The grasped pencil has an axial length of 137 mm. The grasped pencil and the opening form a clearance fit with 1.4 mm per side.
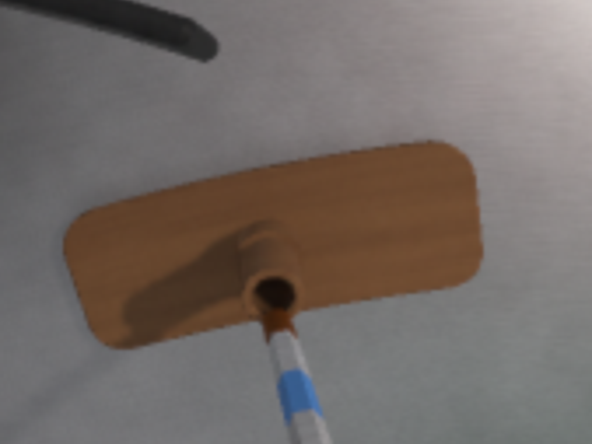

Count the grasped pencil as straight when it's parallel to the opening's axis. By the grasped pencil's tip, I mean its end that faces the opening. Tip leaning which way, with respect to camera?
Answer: Toward the camera.
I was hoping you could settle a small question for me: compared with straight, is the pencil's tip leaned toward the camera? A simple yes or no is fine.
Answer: Yes
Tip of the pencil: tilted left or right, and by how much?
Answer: Left by 4°
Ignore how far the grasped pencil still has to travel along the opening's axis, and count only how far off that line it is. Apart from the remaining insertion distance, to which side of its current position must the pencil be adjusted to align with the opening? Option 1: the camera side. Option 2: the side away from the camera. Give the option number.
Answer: 1
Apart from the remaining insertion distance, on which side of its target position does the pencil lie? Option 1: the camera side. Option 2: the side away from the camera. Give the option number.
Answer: 2
